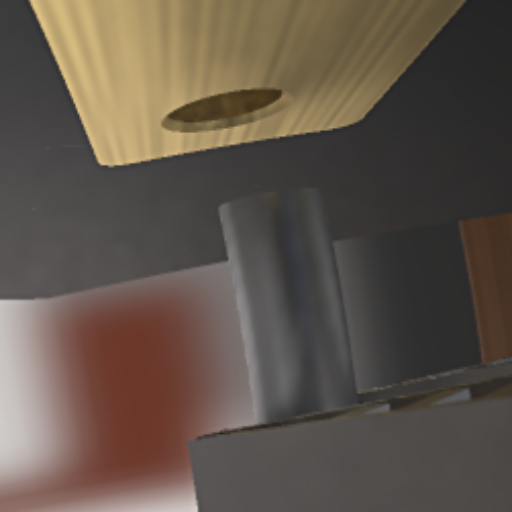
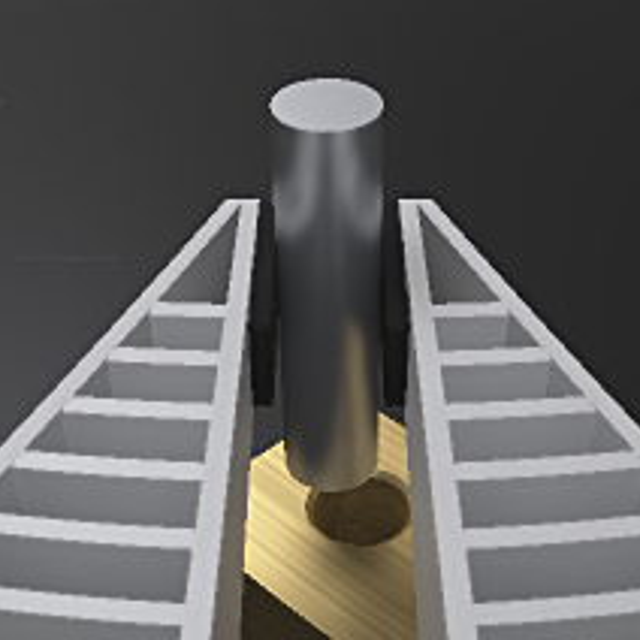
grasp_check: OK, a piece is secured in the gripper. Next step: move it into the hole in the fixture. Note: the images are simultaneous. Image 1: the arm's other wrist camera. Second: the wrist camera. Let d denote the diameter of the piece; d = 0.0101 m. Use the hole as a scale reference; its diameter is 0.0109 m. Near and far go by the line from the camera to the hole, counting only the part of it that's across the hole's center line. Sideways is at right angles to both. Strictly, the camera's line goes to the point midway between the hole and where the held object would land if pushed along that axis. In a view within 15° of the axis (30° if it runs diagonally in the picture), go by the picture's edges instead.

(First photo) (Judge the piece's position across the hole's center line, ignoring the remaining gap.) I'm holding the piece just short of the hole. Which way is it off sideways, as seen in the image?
Right.

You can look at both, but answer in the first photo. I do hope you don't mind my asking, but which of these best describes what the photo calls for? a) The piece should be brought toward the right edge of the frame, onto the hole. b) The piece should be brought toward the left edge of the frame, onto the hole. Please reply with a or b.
b

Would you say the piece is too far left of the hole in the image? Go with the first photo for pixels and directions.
No

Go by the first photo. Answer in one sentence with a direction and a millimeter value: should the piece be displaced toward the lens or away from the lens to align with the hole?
It should be displaced 2.7 mm toward the lens.

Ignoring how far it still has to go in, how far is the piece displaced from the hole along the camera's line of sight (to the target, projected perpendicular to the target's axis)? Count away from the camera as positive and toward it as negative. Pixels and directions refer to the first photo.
+2.7 mm

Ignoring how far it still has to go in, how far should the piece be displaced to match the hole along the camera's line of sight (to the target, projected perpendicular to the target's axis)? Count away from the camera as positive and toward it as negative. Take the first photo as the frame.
-2.7 mm
